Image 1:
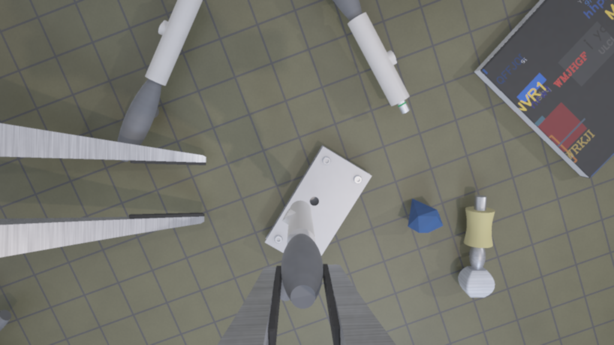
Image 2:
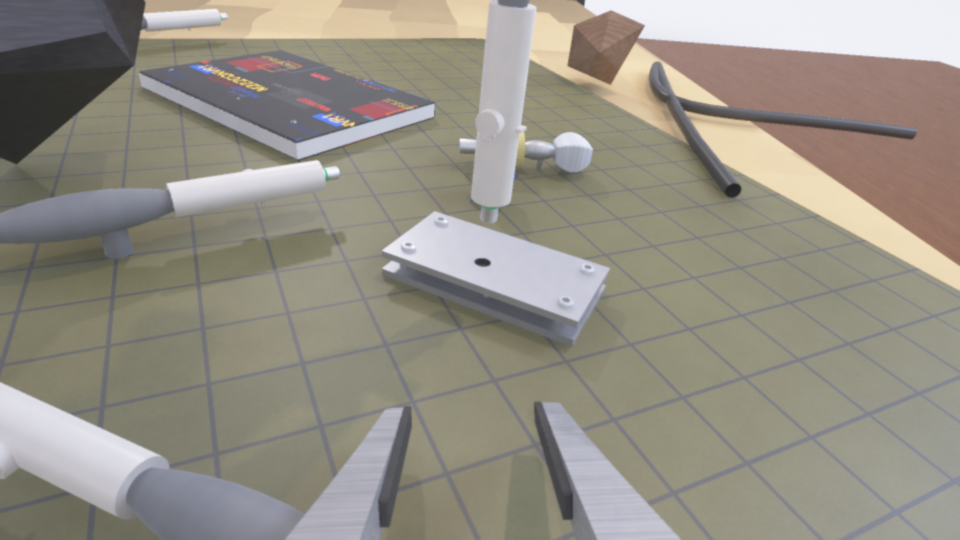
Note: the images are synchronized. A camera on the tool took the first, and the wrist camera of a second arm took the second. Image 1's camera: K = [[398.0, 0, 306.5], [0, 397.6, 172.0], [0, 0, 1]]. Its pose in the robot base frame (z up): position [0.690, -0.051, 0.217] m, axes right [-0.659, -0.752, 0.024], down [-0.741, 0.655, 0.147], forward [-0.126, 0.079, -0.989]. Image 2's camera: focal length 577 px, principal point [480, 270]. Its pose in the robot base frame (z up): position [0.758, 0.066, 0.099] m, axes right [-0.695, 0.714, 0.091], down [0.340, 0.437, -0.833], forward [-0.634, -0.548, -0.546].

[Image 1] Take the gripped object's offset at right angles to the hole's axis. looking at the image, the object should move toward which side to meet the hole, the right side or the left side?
the right side

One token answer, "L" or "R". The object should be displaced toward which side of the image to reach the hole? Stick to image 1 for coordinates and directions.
R

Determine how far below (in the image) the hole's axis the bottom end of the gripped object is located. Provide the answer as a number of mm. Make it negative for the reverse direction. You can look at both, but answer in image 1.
-1

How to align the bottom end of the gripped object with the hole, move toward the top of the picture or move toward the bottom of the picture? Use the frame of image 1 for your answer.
down

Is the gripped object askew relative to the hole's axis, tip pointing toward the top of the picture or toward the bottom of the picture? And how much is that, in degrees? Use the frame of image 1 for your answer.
0.0 deg
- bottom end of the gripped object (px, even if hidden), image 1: [300, 207]
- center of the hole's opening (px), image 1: [314, 201]
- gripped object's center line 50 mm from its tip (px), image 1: [301, 240]
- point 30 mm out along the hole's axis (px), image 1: [317, 215]
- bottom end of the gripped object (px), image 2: [488, 219]
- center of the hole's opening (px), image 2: [482, 262]
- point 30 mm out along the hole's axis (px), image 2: [493, 167]
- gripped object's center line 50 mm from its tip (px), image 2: [511, 16]
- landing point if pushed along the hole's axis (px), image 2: [482, 277]
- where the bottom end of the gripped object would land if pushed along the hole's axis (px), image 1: [299, 199]
